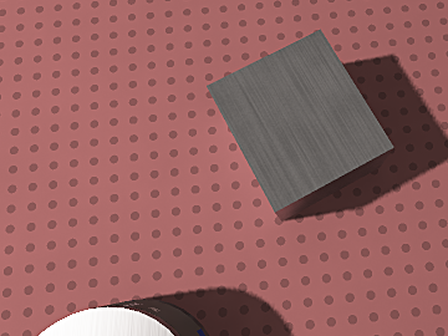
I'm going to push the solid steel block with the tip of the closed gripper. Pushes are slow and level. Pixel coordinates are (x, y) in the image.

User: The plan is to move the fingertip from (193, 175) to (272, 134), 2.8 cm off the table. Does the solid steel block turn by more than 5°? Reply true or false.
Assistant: false
